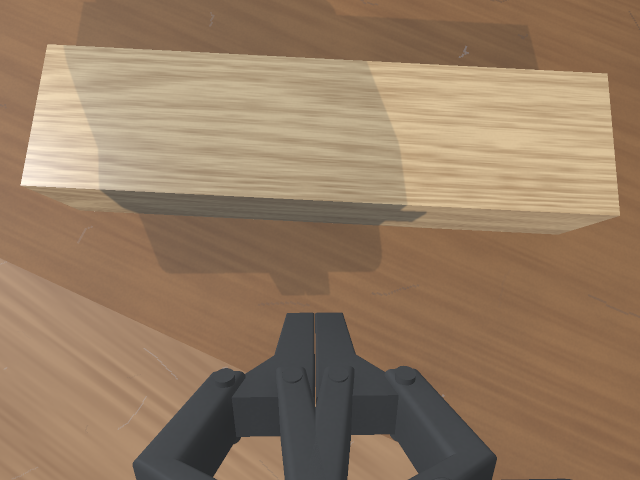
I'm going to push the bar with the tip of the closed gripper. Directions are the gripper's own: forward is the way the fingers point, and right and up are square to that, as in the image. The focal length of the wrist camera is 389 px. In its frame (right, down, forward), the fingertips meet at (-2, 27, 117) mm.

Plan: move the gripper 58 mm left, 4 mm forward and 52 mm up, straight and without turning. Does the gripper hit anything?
No.
